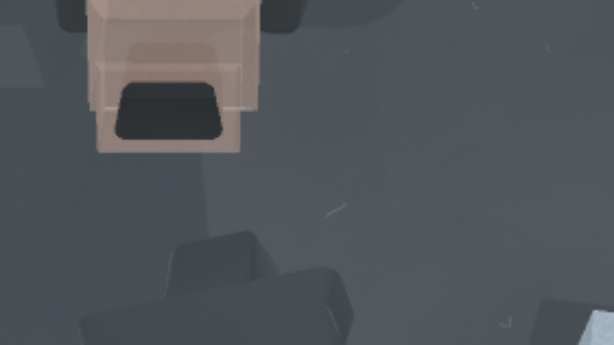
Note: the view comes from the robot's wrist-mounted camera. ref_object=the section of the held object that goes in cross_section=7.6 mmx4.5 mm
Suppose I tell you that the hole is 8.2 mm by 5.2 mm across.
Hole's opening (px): (168, 110)
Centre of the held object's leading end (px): (221, 260)
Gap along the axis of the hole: 0.9 cm
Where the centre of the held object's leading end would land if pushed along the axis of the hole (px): (223, 171)
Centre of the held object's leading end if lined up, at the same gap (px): (160, 195)
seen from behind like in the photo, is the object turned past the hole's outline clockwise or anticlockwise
anticlockwise
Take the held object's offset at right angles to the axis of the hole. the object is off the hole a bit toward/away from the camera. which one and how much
away, 5 mm
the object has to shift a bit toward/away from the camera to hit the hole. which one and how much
toward, 5 mm
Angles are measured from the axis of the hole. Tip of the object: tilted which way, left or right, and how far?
3° to the right
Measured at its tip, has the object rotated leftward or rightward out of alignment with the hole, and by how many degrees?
Rightward, 3°
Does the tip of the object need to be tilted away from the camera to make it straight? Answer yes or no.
yes
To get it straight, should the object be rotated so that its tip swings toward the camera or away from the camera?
Away from the camera
